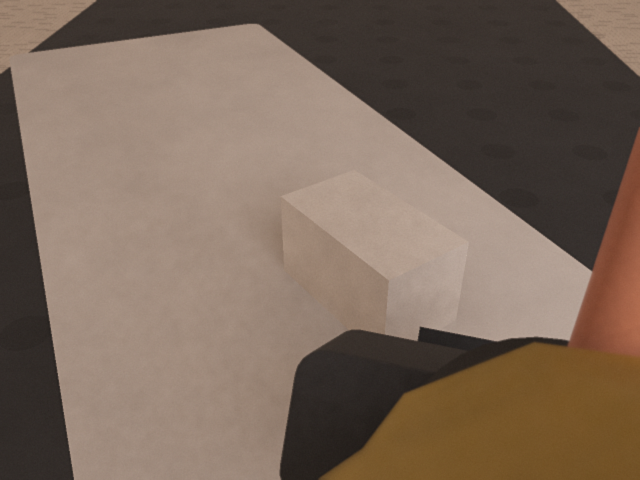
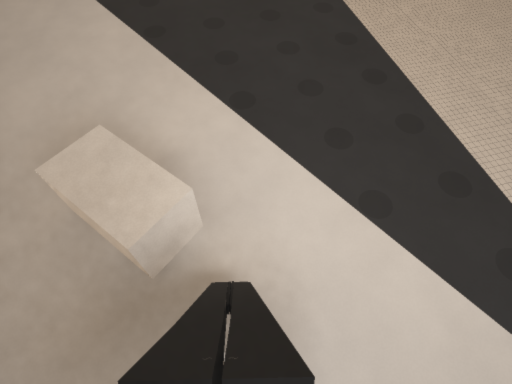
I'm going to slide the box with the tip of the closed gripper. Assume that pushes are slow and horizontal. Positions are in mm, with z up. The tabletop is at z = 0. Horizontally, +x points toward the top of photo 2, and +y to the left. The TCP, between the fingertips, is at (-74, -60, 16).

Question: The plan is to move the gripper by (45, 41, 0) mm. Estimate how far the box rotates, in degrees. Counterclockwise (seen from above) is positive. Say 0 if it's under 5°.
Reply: 10

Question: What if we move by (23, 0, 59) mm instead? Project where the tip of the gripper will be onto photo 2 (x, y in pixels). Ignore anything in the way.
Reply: (224, 172)
